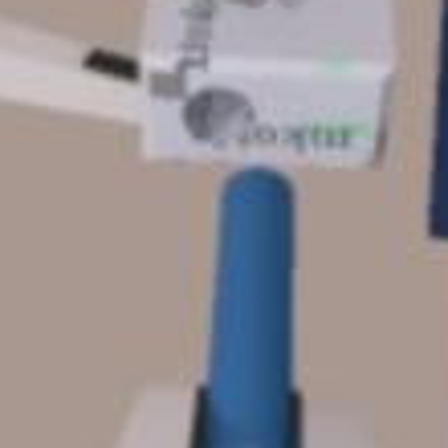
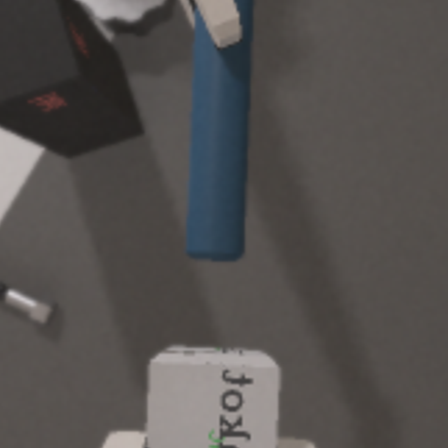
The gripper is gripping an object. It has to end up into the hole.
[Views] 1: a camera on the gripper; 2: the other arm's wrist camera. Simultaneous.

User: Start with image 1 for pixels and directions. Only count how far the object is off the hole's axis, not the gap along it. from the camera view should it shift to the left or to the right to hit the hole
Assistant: to the left

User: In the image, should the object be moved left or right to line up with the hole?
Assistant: Left

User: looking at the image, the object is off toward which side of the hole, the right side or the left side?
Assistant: the right side
